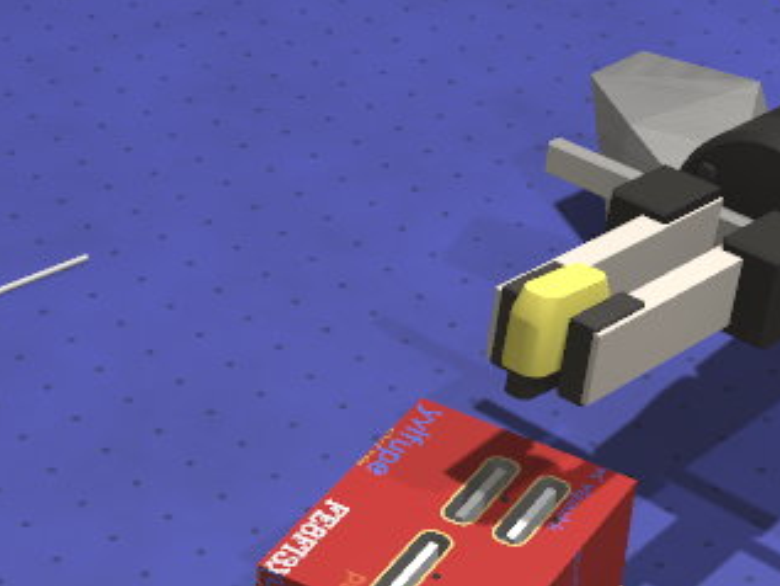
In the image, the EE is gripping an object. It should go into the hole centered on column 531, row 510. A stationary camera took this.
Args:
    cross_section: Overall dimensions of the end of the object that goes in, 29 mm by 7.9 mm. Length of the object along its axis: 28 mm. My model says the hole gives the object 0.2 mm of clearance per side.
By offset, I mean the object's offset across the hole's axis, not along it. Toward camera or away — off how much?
13.6 mm away from the camera.

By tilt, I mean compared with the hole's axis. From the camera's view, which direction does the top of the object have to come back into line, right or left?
Left

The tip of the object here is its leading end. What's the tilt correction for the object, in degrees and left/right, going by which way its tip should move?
4° right

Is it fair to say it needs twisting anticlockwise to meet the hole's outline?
Yes

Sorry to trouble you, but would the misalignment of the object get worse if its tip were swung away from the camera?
No

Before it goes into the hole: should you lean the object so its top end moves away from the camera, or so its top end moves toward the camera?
toward

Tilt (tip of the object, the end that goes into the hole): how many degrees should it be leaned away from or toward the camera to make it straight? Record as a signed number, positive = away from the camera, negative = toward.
11°
